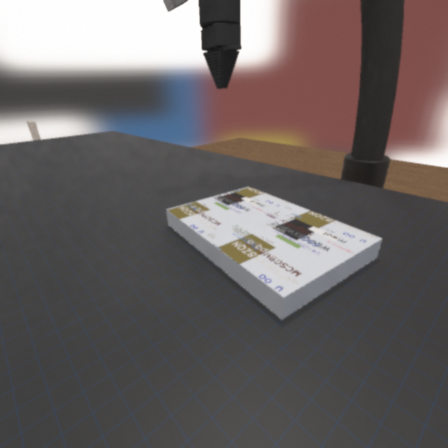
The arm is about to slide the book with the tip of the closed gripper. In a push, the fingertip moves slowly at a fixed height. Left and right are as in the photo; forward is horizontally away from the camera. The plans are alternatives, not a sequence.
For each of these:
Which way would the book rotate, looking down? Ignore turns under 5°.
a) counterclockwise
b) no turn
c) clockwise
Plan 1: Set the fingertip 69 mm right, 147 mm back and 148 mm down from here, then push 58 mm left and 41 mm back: a
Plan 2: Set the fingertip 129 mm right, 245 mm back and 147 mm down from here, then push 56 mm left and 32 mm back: c
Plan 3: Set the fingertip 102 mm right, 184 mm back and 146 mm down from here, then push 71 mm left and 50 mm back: a
